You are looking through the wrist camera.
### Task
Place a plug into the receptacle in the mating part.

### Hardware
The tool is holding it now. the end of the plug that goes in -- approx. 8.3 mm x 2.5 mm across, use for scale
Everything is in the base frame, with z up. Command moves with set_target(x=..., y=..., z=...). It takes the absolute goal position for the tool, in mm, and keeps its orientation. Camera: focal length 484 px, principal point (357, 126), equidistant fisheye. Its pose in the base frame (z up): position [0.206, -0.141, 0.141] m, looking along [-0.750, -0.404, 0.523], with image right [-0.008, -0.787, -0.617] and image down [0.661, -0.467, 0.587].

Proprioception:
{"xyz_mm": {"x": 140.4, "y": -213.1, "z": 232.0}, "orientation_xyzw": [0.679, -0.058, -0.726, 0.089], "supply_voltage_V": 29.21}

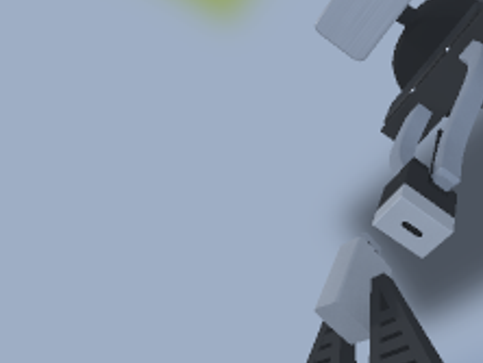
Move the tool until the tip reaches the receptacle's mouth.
set_target(x=124.9, y=-233.5, z=234.8)
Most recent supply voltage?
29.21 V
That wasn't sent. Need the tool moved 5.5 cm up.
set_target(x=140.4, y=-213.1, z=287.0)
